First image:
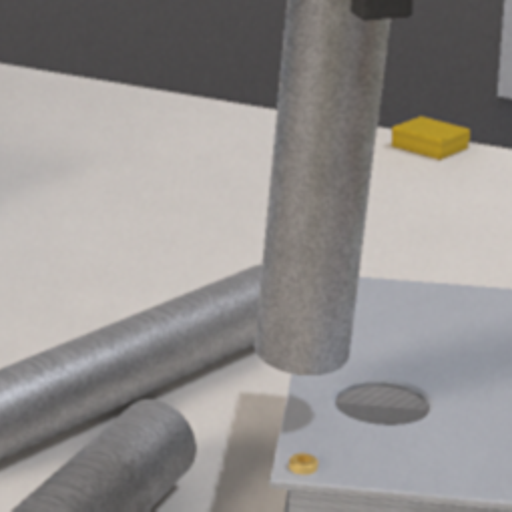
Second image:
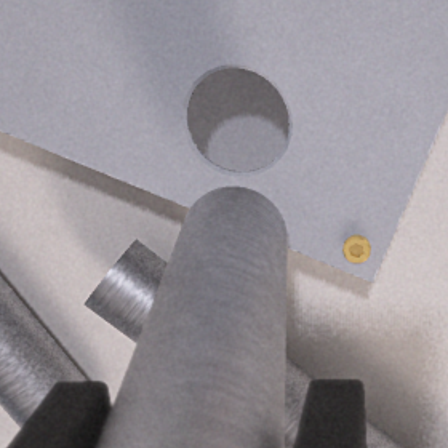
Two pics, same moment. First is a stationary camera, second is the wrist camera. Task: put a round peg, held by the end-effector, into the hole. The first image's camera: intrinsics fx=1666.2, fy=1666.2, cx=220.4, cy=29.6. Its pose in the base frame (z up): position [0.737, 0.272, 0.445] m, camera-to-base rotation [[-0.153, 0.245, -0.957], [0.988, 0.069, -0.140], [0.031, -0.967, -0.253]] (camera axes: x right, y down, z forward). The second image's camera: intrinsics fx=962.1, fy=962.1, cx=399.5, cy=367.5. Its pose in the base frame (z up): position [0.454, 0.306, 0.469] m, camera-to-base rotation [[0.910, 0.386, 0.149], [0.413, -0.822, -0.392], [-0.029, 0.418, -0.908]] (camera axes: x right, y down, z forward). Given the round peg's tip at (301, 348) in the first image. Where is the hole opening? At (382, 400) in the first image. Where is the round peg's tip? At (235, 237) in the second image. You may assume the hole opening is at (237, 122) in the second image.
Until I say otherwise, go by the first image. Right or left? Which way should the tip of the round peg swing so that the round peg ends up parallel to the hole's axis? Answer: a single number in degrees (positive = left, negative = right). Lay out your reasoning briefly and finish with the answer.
Tip at (301, 348)
50 mm back along its center line: (327, 111)
If it were straight, that would be at (313, 99)
The difference has a component of 15.2 px right
At about 5.49 px/mm, that's 15.2 / 5.49 = 2.8 mm
Its rear end leans asin(2.8 / 50) = 3° that way, so its tip points left
Answer: -3
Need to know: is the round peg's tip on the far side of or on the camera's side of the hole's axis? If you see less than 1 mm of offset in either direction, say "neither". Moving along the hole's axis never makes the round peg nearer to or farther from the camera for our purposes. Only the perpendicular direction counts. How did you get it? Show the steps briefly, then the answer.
The first image: tip at (301, 348), hole at (382, 400)
The second image: tip at (235, 237), hole at (237, 122)
Let g be the gap along the axis, d the offset away from the first image's camera, and s the offset to the right in the first image
s ≈ -16.2 mm
In the first image it looks 8.4 mm out along the axis: 0.89 g + 0.45 d + 0.01 s = 8.4
In the second image it looks 13.4 mm across the axis (right is positive): -0.9 d - 0.44 s = 13.4
Solving: g = 13.1 mm, d = -7.0 mm
Answer: Camera's side
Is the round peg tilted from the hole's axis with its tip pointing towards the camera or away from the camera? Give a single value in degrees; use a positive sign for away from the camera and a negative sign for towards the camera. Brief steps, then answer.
Tip at (301, 348)
50 mm back along its center line: (327, 111)
If it were straight, that would be at (313, 99)
The difference has a component of 9.5 px towards the camera
At about 1.61 px/mm, that's 9.5 / 1.61 = 5.9 mm
Its rear end leans asin(5.9 / 50) = 7° that way, so its tip points away from the camera
Answer: 7
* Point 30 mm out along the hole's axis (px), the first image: (391, 258)
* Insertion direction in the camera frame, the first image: [-0.03, 0.97, 0.25]
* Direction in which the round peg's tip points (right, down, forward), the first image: [-0.08, 0.93, 0.37]
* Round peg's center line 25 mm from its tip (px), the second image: (226, 284)
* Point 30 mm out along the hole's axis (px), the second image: (201, 158)
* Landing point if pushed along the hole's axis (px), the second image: (248, 217)
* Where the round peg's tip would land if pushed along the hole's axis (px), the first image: (298, 411)
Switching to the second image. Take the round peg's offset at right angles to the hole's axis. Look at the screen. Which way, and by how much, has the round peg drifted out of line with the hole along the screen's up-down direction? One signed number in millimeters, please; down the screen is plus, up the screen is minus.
+17.6 mm
